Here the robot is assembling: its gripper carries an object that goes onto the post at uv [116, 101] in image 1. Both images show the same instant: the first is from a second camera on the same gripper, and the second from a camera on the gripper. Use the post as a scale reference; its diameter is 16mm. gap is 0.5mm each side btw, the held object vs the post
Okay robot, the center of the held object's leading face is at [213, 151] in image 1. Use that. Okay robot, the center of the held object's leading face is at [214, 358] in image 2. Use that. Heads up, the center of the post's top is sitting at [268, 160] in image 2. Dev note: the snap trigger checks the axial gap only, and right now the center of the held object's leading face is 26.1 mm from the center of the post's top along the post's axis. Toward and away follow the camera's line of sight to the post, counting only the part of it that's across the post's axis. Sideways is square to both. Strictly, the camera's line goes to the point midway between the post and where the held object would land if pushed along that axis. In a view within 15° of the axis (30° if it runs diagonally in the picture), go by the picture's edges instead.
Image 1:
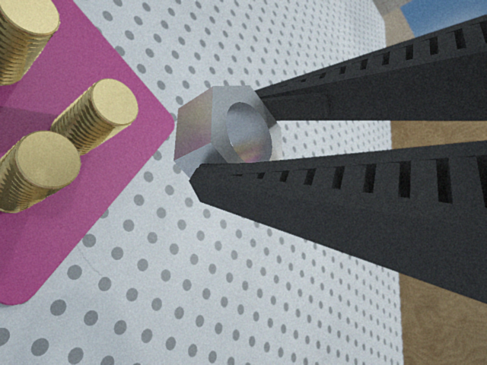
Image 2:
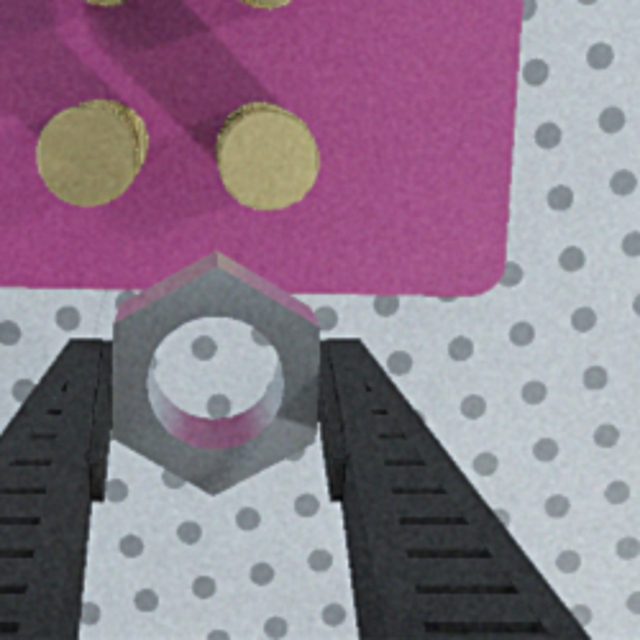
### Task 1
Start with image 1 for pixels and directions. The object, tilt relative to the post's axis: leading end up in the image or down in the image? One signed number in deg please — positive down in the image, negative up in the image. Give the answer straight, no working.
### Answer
1
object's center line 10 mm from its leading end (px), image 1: [240, 139]
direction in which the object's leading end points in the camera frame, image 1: [-0.72, 0.27, 0.64]
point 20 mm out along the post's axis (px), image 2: [275, 172]
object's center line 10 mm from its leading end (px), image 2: [215, 376]
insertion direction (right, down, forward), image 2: [0.01, -0.19, 0.98]
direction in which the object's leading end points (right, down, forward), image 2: [0.00, -0.18, 0.98]
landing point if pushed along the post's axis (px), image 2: [214, 317]
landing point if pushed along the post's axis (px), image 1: [158, 175]
